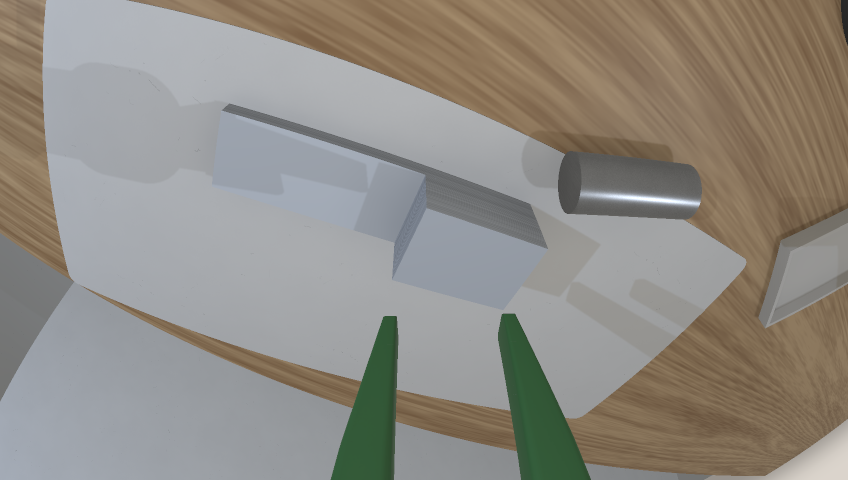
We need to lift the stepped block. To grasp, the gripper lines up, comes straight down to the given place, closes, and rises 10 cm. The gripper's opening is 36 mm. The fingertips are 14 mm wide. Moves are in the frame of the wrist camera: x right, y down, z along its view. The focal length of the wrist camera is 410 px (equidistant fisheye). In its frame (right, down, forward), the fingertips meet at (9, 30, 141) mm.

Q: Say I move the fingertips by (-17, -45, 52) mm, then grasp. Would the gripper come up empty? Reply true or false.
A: true

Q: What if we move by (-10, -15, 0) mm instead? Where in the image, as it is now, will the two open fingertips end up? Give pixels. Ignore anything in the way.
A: (368, 283) and (472, 282)

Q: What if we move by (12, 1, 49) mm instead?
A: (430, 306) and (506, 304)
